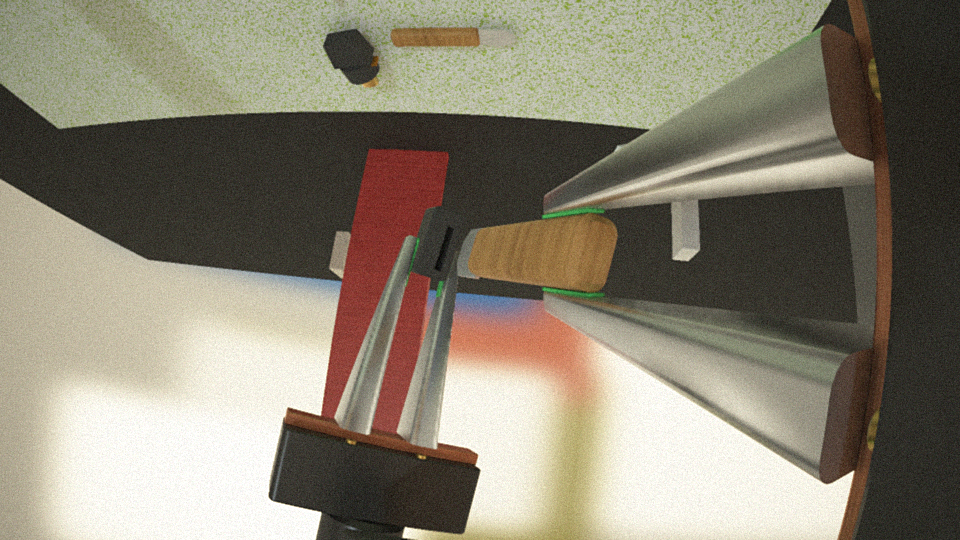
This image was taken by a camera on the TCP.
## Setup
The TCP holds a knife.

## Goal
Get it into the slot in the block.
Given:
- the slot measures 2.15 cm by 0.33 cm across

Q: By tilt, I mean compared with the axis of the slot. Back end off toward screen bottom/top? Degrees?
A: Toward screen top, 2°
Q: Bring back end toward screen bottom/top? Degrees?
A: Toward screen bottom, 2°
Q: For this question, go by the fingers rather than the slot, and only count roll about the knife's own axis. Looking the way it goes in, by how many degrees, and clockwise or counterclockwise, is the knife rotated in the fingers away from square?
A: It's rotated 17° clockwise away from square.
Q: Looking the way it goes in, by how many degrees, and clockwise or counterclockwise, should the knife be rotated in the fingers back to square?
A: It should be rotated 17° counterclockwise back to square.
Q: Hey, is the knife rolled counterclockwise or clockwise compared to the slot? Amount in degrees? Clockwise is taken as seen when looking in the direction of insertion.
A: 1° counterclockwise
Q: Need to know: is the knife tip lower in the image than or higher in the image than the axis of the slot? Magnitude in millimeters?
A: 1 mm lower
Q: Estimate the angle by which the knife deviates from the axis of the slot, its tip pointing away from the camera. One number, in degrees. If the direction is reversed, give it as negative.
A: 1
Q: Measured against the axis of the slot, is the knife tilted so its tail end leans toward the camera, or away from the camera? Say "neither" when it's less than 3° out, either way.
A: neither
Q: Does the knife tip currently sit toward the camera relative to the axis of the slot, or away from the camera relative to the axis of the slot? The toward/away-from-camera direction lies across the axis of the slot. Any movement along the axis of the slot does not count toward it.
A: away
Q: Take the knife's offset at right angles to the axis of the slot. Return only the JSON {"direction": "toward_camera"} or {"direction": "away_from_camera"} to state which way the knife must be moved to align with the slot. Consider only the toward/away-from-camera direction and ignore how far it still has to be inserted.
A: {"direction": "toward_camera"}
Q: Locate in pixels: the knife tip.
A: [460, 253]
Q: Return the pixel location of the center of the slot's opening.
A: [444, 248]
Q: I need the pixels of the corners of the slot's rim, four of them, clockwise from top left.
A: [448, 226], [454, 228], [440, 271], [434, 269]
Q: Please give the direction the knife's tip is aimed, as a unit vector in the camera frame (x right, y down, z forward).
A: [-0.31, -0.02, 0.95]
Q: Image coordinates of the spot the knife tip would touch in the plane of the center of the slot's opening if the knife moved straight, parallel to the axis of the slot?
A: [447, 251]
